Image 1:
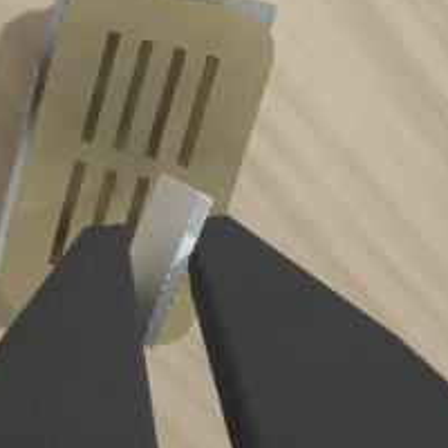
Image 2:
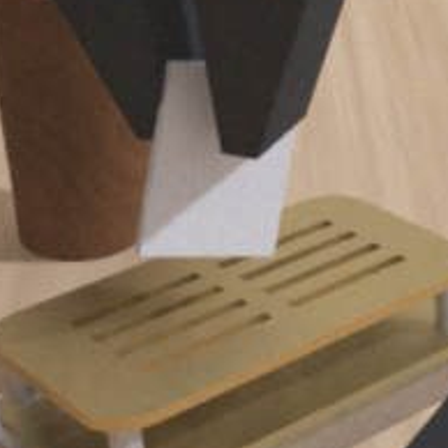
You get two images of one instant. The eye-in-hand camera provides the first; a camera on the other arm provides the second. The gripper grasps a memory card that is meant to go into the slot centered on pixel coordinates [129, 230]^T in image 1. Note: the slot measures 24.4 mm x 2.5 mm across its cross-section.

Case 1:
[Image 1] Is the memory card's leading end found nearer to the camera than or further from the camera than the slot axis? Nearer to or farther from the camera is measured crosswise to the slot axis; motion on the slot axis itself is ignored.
nearer
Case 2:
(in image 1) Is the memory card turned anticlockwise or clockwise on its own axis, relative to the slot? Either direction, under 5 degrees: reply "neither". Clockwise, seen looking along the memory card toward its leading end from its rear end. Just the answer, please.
clockwise
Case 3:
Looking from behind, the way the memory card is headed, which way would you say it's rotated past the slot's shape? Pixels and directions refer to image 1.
Clockwise.
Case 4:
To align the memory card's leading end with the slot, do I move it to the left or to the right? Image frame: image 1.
left
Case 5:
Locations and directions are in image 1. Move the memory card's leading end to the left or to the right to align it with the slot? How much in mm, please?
left, 2 mm
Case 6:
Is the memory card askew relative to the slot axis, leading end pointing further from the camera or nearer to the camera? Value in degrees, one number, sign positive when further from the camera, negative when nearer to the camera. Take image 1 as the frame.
15
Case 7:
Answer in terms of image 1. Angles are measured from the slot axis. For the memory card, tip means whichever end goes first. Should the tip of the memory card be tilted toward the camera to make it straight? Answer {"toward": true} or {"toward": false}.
{"toward": true}
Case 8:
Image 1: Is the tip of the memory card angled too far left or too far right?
Too far left
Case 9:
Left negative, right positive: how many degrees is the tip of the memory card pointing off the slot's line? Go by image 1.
-7°
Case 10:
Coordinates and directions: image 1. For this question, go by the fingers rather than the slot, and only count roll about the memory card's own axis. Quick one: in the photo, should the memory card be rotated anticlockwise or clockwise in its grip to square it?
It should be rotated anticlockwise in its grip.
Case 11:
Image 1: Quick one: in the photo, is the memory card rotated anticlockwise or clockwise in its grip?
It's rotated clockwise in its grip.
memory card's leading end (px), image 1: (142, 232)
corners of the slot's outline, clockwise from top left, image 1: (138, 176), (150, 179), (120, 282), (109, 279)
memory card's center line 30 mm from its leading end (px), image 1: (174, 267)
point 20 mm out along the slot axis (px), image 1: (137, 278)
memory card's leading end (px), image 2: (205, 255)
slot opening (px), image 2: (182, 327)
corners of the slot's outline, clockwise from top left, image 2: (112, 352), (240, 298), (248, 303), (121, 357)
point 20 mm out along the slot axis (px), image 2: (172, 214)
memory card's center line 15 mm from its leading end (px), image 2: (220, 166)
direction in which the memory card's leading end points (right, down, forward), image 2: [-0.17, 0.98, 0.04]
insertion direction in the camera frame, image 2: [0.04, 0.97, 0.23]
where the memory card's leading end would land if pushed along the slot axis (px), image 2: (210, 316)
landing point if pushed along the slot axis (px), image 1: (137, 208)
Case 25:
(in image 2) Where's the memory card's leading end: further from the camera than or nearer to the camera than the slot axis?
further
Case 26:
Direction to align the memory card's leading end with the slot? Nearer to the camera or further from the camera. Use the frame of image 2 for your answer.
nearer
